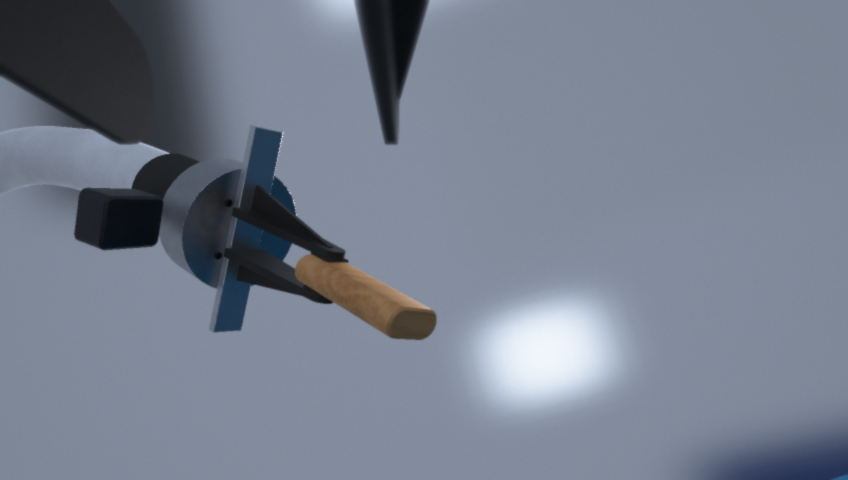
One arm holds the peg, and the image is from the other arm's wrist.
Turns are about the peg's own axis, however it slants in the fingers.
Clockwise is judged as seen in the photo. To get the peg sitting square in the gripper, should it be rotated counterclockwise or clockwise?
Counterclockwise
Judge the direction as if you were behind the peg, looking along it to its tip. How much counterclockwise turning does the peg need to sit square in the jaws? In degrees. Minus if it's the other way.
-6.3
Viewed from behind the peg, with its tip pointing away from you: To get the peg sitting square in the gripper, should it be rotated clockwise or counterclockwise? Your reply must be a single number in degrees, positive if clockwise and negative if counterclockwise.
6.3
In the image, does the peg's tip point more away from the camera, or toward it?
Toward
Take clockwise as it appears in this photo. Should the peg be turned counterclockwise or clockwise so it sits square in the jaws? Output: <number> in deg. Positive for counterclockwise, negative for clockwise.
6.3
